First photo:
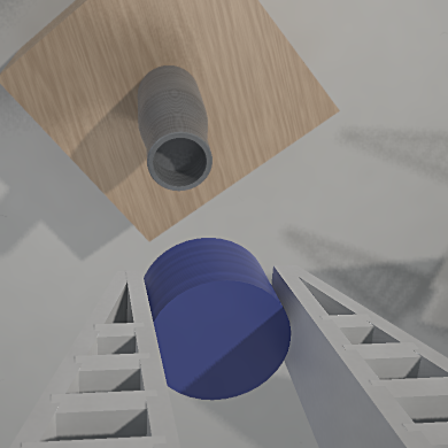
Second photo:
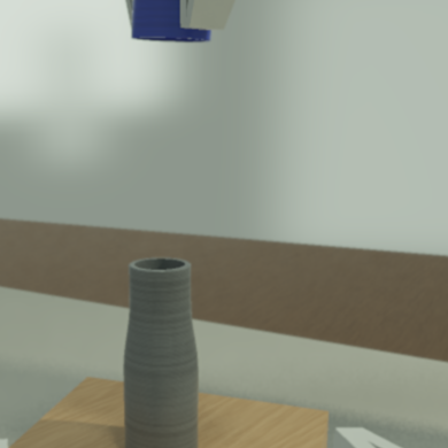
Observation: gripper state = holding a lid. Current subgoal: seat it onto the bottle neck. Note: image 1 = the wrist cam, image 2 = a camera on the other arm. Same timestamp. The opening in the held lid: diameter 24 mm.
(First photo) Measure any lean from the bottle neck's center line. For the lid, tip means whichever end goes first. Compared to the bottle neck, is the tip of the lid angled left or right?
Left.

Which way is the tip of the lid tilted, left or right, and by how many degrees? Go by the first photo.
Left, 5 degrees

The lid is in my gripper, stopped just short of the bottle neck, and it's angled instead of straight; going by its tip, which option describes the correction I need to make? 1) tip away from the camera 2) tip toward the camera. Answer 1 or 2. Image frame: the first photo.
2

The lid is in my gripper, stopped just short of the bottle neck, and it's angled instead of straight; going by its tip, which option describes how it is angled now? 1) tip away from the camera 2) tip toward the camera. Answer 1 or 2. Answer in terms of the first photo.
1

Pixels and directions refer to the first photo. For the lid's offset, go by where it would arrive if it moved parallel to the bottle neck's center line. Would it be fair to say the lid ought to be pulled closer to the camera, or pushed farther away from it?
pushed

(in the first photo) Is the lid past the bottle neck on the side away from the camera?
No

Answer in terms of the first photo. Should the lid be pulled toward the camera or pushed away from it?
pushed
